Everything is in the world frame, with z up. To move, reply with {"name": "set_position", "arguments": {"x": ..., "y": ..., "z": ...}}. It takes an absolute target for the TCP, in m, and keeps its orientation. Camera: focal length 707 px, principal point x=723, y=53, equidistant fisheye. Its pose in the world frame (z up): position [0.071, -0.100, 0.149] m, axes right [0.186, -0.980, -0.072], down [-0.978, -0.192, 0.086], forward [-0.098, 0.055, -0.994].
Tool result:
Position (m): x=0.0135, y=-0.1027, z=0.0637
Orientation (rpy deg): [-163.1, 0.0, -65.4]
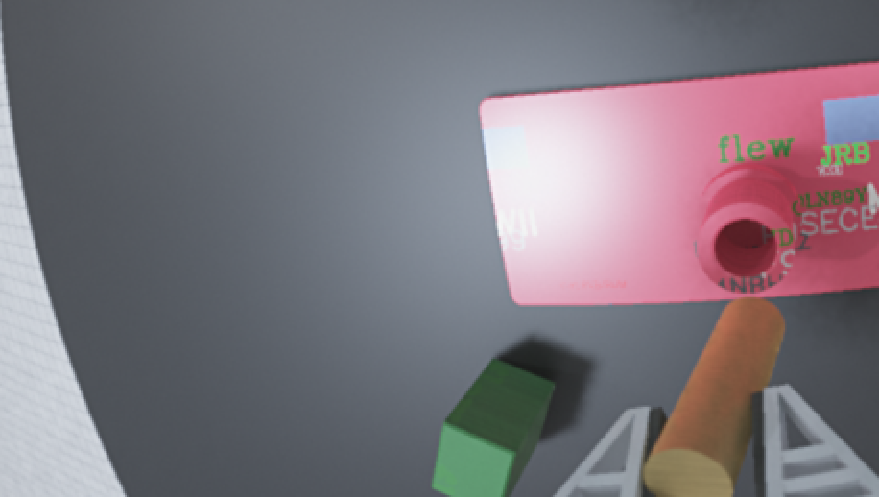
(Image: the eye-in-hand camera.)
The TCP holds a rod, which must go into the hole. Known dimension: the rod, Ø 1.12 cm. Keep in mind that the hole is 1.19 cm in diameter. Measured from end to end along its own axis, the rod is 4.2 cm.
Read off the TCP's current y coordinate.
-0.1027

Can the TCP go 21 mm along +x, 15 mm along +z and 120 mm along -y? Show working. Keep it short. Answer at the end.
Now at x=0.0135, y=-0.1027, z=0.0637
Move by x=0.0210, y=-0.1200, z=0.0150
x: 0.0135 + 0.0210 = 0.0345
y: -0.1027 - 0.1200 = -0.2227
z: 0.0637 + 0.0150 = 0.0787
Answer: {"name": "set_position", "arguments": {"x": 0.0345, "y": -0.2227, "z": 0.0787}}
